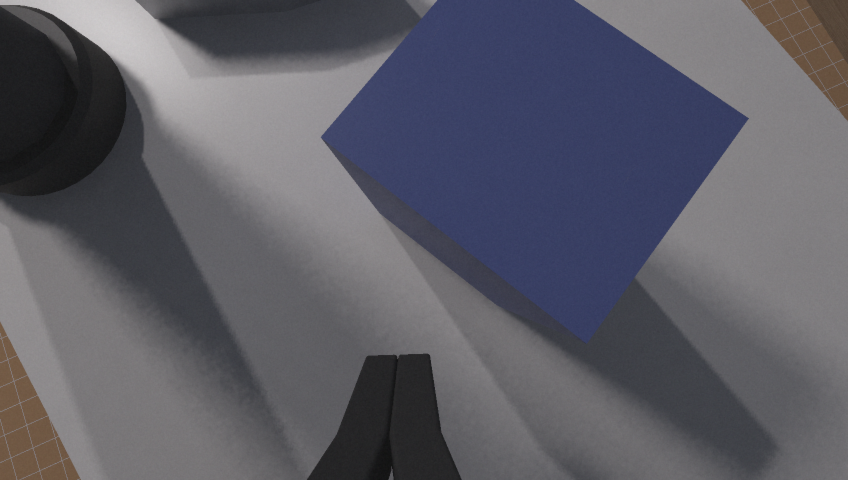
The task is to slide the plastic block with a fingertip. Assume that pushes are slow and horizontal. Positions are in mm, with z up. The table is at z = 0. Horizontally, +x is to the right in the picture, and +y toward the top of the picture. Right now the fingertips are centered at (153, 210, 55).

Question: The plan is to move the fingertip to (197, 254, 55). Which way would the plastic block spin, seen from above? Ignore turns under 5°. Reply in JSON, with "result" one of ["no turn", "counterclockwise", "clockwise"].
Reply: {"result": "counterclockwise"}

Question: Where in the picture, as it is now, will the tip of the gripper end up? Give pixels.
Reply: (536, 226)

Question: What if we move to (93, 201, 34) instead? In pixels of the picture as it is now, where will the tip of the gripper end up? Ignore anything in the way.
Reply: (239, 379)

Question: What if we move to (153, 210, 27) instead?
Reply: (405, 351)

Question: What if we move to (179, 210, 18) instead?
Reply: (469, 346)

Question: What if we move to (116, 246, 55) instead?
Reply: (281, 252)

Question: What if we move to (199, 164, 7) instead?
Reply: (513, 450)
